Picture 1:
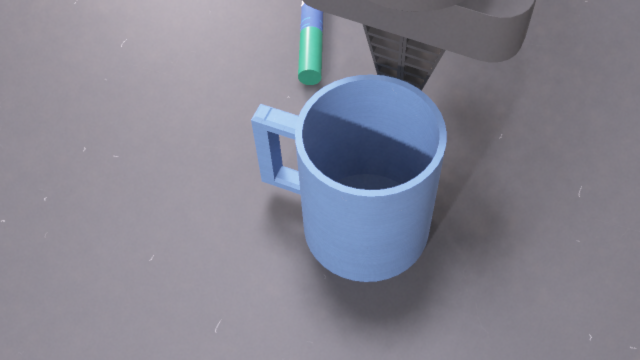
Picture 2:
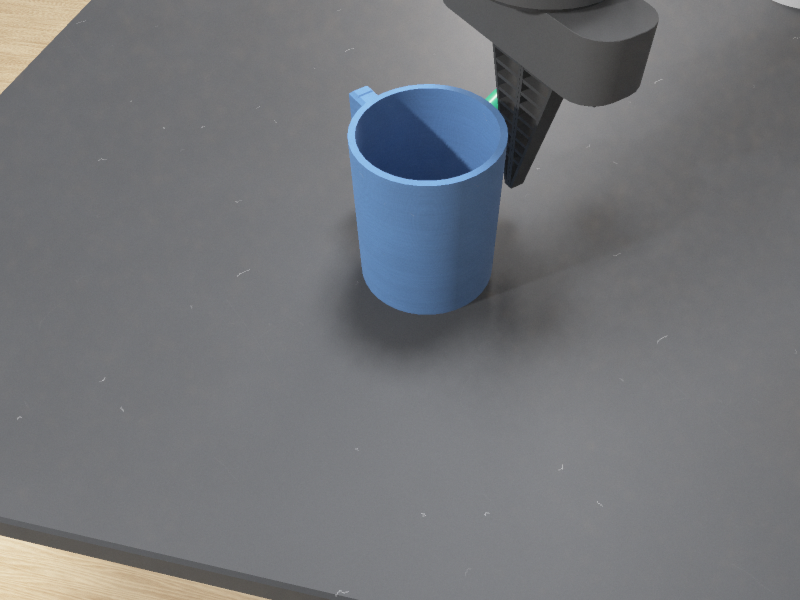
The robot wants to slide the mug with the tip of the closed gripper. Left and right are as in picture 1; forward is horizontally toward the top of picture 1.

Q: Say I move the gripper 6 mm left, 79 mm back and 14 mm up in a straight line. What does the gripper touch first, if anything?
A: The mug
